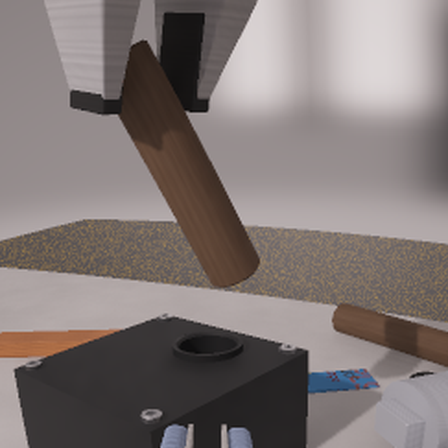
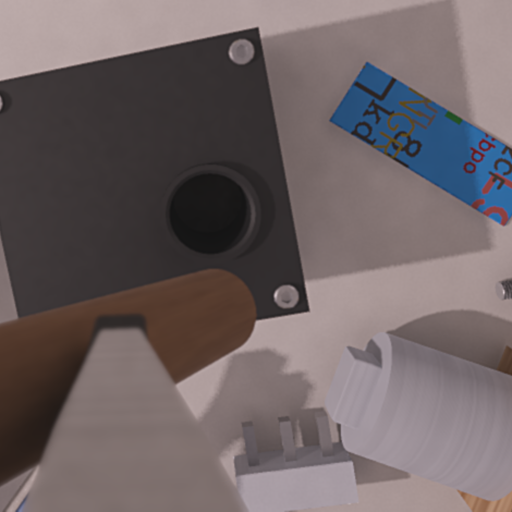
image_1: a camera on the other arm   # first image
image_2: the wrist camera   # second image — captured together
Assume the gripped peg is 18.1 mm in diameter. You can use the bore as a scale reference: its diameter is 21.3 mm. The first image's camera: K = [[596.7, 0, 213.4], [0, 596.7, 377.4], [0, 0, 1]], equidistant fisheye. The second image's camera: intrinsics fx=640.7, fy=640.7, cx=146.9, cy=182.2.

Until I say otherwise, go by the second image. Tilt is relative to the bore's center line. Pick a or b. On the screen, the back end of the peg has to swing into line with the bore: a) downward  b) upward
a
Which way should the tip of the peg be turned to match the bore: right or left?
Left
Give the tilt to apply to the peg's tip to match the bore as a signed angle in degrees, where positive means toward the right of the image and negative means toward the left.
-26°
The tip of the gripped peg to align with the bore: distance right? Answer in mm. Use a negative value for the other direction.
-1
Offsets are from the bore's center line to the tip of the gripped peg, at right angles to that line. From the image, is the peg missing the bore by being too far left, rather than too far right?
No
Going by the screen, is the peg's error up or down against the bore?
The error is down on the screen.
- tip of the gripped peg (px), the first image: (236, 273)
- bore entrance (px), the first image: (207, 342)
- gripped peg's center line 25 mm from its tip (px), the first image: (203, 209)
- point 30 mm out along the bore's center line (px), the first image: (203, 262)
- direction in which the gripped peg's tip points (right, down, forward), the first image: [0.43, 0.73, 0.52]
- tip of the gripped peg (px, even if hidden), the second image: (218, 310)
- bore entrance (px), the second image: (210, 214)
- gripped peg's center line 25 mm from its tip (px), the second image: (164, 332)
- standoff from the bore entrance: 29 mm
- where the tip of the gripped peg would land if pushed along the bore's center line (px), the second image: (214, 278)
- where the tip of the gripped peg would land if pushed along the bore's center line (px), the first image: (238, 354)
